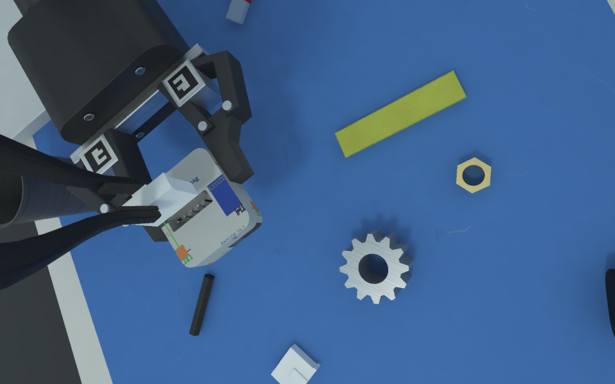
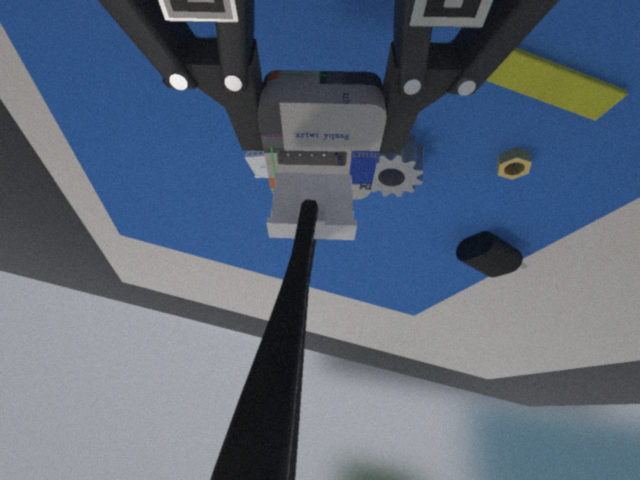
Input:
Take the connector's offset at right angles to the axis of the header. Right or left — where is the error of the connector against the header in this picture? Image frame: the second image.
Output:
Right
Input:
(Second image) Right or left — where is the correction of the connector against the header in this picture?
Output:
Left
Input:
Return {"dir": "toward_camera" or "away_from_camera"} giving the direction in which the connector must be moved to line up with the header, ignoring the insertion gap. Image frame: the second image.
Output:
{"dir": "away_from_camera"}
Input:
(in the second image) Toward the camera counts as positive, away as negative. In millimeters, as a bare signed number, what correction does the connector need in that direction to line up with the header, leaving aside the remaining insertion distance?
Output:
-2.0
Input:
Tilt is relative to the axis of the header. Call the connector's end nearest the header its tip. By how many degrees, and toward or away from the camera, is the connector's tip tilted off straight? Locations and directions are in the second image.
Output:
3 degrees, away from the camera.
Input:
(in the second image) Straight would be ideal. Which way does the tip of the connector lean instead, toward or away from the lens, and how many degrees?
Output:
Away from the lens, 3°
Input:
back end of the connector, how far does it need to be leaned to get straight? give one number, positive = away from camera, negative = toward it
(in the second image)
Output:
+3°
